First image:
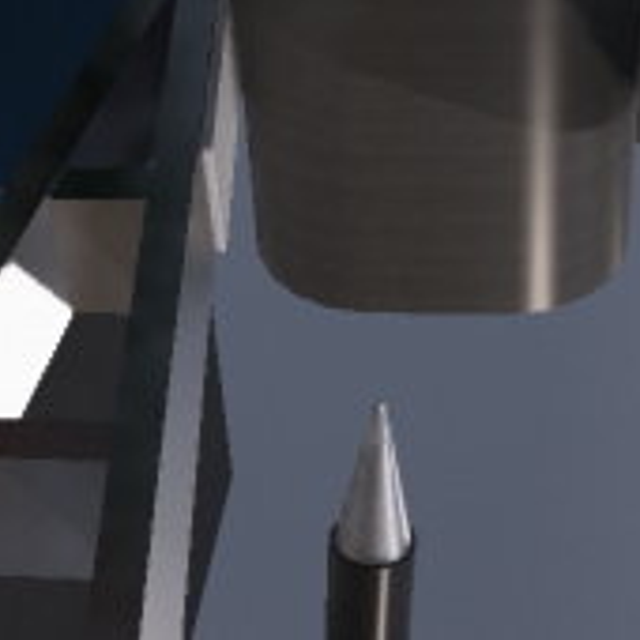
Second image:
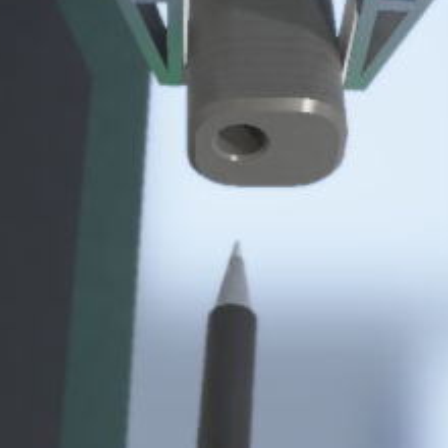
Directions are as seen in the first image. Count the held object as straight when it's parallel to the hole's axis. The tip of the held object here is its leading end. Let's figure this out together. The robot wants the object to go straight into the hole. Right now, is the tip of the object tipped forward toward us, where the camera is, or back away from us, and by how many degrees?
Back away from us, 8 degrees.
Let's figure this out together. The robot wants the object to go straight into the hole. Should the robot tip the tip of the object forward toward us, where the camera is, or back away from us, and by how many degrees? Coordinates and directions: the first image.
Forward toward us, 8 degrees.
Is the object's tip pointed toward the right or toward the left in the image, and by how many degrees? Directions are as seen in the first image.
Toward the right, 4°
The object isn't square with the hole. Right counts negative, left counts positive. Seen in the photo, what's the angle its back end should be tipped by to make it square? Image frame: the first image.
-4°
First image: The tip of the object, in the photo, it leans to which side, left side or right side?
right
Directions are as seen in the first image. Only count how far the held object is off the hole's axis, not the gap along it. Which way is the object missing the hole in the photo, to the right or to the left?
It's missing it to the left.
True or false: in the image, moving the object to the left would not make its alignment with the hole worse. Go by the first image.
False
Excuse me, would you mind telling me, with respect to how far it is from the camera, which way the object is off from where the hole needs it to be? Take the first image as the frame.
Too far from the camera
